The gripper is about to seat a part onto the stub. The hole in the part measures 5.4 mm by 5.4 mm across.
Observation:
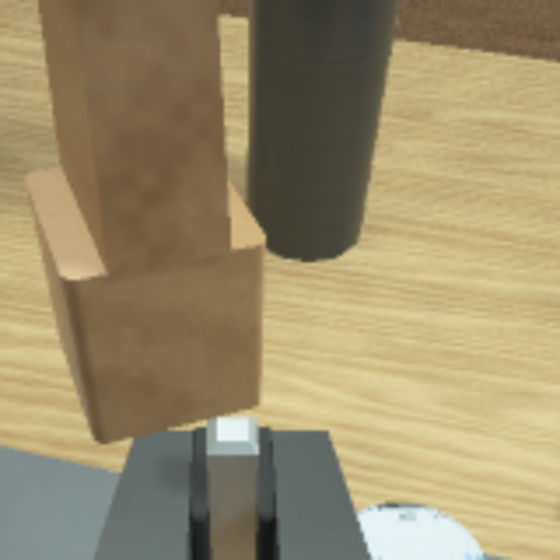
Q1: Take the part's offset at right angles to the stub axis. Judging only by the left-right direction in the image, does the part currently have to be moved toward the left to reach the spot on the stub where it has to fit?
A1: No
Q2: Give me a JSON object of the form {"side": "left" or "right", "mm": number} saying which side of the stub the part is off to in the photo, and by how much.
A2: {"side": "left", "mm": 6.5}
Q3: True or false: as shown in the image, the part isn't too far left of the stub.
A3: False
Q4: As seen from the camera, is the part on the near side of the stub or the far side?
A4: near
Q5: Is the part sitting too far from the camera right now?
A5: No
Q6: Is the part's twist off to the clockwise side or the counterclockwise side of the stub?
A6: counterclockwise
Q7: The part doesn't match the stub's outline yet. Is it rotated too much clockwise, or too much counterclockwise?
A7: It's rotated too much counterclockwise.
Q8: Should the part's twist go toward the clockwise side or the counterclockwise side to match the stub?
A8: clockwise
